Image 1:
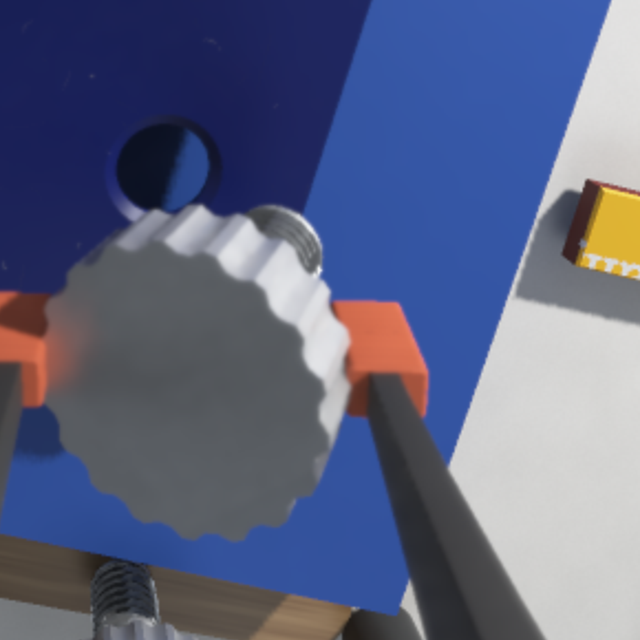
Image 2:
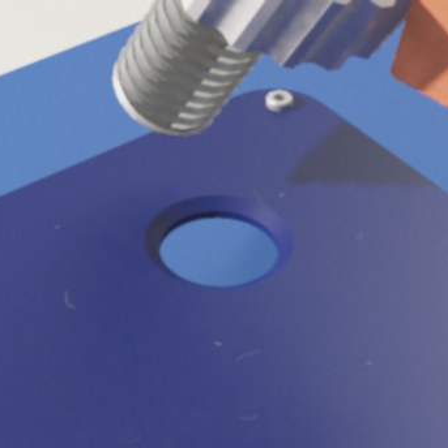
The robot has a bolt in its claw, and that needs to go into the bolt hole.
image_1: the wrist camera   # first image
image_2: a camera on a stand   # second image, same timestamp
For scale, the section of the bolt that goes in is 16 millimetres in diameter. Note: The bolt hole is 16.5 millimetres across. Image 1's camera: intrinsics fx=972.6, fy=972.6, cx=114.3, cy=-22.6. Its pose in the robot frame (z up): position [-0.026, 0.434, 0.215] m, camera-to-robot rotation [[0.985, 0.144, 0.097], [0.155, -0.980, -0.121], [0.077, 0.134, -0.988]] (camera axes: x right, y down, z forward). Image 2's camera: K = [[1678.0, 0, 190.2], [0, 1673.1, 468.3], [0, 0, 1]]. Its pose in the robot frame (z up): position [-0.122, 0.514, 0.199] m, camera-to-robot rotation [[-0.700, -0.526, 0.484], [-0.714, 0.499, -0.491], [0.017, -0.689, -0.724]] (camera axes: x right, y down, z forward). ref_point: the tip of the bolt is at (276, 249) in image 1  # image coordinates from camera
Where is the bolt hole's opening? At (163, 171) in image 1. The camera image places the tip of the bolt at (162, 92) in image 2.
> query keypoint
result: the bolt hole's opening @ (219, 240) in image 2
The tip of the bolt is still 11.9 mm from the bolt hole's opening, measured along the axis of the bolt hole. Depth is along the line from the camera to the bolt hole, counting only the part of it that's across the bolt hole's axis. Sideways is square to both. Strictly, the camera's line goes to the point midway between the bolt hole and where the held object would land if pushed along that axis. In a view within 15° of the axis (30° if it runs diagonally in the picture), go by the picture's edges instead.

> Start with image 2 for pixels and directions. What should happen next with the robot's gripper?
Tilt the bolt's back end 24 degrees left and 18 degrees farther from the camera, pivoting on its leading end. Move the bolt 8 mm right and 18 mm closer to the camera. Then slide it straight in.
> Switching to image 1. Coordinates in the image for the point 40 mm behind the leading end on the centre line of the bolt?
(190, 369)
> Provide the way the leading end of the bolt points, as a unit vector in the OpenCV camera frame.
[0.43, -0.13, 0.90]
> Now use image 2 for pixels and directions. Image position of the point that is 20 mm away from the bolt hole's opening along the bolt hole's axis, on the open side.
(223, 118)
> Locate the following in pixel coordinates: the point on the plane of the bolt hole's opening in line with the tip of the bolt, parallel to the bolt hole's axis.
(162, 161)
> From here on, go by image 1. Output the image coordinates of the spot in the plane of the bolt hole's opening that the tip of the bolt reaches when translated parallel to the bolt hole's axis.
(260, 222)
